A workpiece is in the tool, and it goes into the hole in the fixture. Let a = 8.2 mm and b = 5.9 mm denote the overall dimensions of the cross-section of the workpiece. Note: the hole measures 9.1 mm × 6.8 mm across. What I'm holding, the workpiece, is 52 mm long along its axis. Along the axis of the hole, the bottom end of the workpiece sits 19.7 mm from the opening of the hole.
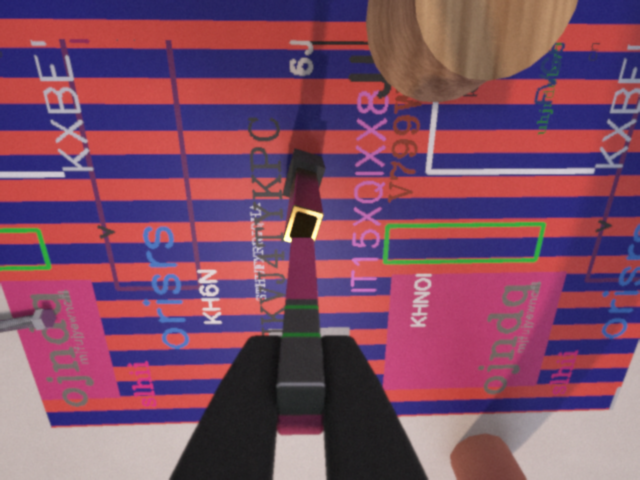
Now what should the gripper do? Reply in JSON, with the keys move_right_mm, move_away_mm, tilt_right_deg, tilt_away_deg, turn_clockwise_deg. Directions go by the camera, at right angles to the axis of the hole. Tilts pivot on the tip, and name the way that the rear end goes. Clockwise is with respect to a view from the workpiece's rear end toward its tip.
{"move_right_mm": 0.2, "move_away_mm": 0.1, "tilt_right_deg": 0, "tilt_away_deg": 0, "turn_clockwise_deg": 16}
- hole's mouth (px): [303, 227]
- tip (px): [302, 252]
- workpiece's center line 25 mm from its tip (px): [301, 302]
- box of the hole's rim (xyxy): [288, 210, 318, 243]
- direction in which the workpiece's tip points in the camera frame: [-0.04, -0.36, 0.93]
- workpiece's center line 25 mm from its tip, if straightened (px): [301, 302]
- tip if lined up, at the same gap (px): [303, 252]
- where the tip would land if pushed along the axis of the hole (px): [302, 227]
